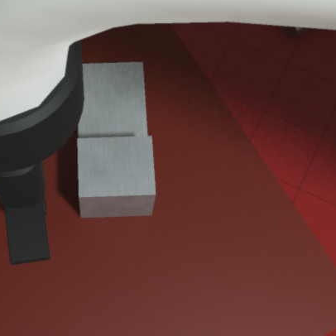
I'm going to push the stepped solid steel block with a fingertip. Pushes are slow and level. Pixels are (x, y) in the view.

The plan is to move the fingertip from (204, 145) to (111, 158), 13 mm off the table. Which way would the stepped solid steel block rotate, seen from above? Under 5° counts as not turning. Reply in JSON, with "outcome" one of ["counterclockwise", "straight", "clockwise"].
{"outcome": "straight"}
